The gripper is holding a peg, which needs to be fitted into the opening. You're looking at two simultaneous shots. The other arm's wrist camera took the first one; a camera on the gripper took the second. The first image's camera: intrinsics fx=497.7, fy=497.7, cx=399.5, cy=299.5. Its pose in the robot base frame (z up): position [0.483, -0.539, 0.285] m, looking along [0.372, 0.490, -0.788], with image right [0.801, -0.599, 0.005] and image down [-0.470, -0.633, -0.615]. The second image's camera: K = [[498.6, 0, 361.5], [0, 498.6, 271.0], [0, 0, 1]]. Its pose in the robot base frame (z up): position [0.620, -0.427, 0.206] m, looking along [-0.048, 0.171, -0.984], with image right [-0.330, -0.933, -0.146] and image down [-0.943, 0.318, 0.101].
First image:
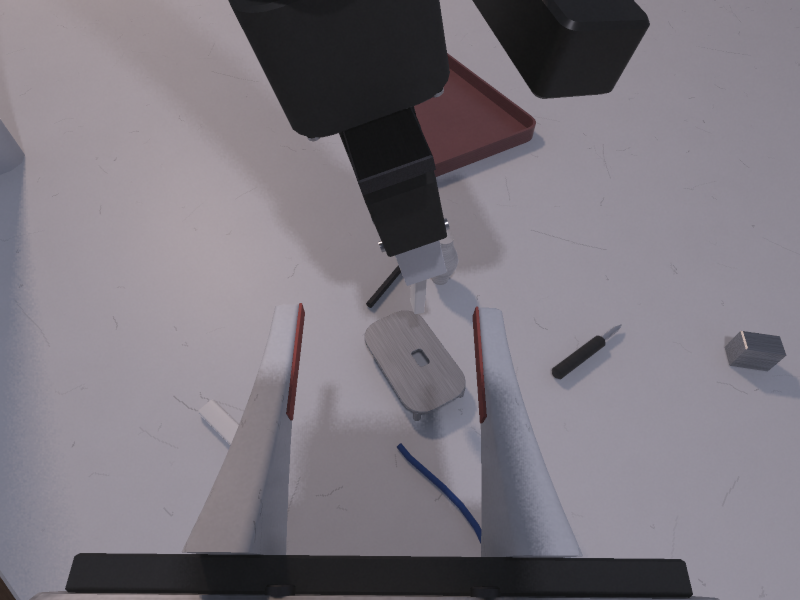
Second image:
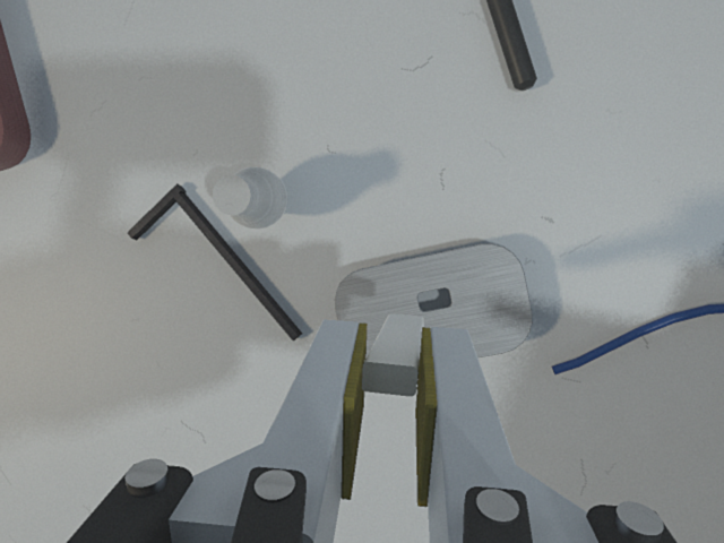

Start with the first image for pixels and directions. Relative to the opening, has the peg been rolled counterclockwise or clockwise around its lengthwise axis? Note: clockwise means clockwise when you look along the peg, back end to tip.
clockwise

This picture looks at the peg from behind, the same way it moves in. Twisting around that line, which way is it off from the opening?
Clockwise.

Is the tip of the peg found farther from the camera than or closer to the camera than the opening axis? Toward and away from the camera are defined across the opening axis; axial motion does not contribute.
farther

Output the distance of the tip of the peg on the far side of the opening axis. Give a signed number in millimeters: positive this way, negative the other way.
8

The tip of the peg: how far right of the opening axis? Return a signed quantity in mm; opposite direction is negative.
-4
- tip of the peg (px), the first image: (417, 306)
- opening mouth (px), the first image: (420, 357)
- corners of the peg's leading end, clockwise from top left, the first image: (409, 299), (419, 297), (424, 312), (414, 314)
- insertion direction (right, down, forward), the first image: [-0.01, 0.62, 0.79]
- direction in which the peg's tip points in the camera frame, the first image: [-0.01, 0.62, 0.79]
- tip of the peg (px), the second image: (405, 324)
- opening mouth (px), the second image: (434, 300)
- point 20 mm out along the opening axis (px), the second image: (434, 309)
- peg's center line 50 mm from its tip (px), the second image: (390, 375)
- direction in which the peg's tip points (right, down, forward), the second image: [0.14, -0.09, 0.99]
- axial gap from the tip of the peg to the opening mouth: 43 mm
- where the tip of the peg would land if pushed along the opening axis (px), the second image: (412, 301)
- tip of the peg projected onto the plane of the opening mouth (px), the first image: (414, 346)

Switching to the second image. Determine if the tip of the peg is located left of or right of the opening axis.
left

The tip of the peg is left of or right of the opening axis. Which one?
left
